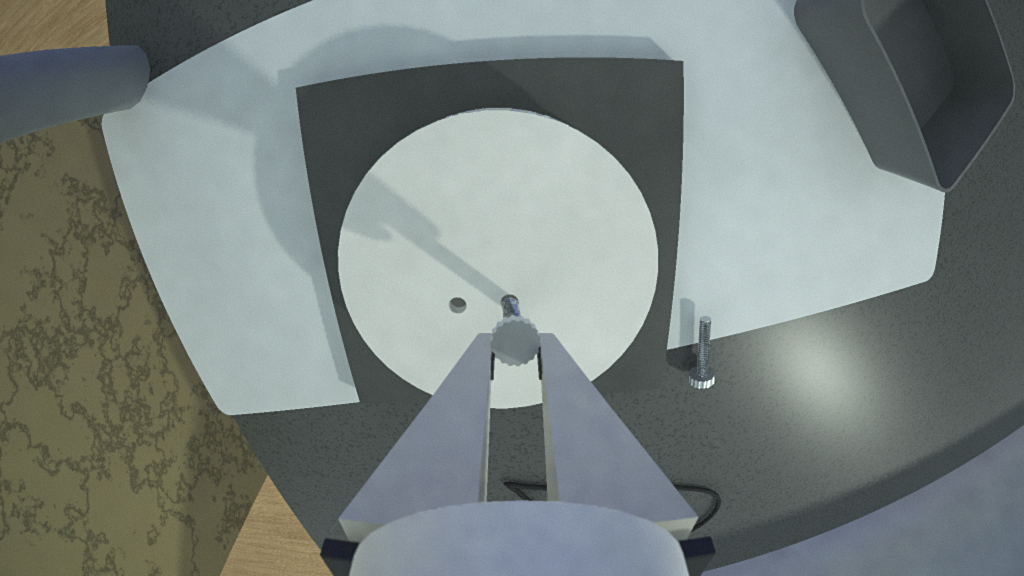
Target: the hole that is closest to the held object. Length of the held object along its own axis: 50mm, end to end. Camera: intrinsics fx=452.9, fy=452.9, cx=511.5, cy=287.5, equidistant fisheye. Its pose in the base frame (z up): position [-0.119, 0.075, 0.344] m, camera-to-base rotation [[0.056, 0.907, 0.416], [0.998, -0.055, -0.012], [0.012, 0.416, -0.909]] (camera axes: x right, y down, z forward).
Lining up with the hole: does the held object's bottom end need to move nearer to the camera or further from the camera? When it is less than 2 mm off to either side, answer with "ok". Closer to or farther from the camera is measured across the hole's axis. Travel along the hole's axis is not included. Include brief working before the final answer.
Tip at (510, 305), hole at (509, 302)
Gap along the axis ≈ 1.6 mm
Pushed straight in, it lands at (510, 303)
Its miss has a component of 0.9 px further from the camera
Scale that way ≈ 1.83 px/mm
Offset = 0.9 / 1.83 = 0.5 mm
So: ok
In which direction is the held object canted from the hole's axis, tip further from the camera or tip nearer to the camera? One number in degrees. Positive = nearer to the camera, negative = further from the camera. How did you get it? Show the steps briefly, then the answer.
If it were straight, the held object would be seen about 27° from end-on
It's seen about 17° from end-on
Its back end leans 27 - 17 = 10° nearer to the camera, so its tip points further from the camera
So: -10
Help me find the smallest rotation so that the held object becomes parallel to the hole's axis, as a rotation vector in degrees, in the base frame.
[2, 10, 0]
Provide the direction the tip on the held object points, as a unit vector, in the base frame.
[0.17, -0.04, -0.99]
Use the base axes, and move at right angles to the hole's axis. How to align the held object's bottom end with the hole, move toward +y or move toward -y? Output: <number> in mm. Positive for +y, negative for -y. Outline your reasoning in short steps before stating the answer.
Move to the right ≈ -0.4 mm, along [0.04, 1.00, 0.00]
Move further from the camera ≈ -0.5 mm, along [1.00, -0.04, 0.00]
y: -0.4 × 1.0 + -0.5 × -0.04 = -0.4 mm
So: -0.4
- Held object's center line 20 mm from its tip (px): (512, 318)
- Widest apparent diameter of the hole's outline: 18 px
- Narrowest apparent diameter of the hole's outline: 16 px
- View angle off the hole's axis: 26 degrees
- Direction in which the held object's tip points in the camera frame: [-0.04, -0.26, 0.97]
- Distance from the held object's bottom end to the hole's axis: 0.6 mm
